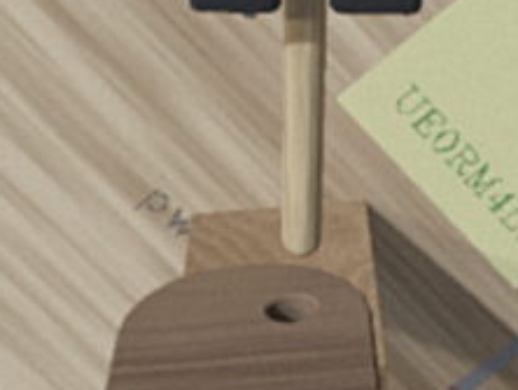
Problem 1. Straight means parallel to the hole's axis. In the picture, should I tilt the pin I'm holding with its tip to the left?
No
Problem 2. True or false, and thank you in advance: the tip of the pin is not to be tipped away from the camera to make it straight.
True
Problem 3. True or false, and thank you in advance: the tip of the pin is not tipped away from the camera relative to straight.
False
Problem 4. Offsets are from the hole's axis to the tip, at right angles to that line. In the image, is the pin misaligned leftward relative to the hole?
No
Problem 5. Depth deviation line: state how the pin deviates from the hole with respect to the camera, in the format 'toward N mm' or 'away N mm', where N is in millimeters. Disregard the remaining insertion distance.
away 7.4 mm
